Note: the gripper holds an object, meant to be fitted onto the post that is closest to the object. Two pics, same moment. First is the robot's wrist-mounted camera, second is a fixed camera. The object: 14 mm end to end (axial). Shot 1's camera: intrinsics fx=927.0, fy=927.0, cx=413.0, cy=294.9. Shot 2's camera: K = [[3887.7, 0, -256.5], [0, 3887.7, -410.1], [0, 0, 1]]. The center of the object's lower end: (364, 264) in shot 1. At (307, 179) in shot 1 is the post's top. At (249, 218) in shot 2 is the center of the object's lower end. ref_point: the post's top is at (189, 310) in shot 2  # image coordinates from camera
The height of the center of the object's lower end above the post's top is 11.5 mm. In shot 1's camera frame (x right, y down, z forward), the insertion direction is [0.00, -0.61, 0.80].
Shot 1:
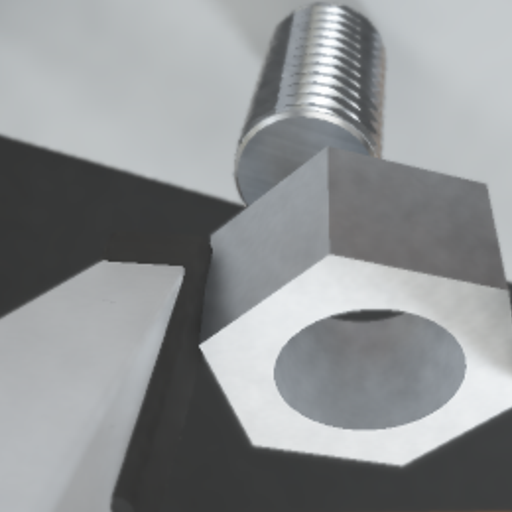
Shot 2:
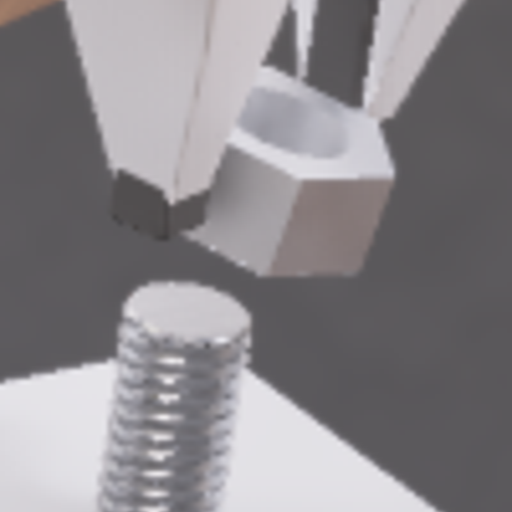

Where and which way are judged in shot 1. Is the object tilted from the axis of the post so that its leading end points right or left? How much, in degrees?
left, 5°
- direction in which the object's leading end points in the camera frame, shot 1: [-0.08, -0.72, 0.69]

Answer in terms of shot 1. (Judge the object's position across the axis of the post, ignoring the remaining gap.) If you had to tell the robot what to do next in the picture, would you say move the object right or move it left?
I'd say move it left.

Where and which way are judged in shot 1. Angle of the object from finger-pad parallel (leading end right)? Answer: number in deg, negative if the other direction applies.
-5

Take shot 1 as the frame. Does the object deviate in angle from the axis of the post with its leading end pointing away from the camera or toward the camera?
toward

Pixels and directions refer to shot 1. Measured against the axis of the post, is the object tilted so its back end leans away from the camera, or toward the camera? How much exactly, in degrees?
away, 8°
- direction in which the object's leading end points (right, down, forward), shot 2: [-0.27, 0.91, 0.32]
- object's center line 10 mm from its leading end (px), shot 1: (369, 342)
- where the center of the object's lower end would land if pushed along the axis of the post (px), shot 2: (236, 303)
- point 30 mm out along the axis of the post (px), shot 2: (224, 84)

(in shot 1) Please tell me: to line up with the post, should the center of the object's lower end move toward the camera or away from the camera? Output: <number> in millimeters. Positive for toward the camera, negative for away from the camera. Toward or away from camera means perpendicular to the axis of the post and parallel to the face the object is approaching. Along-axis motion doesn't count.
1.8

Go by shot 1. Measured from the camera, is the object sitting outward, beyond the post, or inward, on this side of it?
Outward
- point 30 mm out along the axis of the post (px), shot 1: (274, 371)
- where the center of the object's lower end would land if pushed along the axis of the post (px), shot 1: (368, 201)
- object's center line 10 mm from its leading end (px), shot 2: (275, 147)
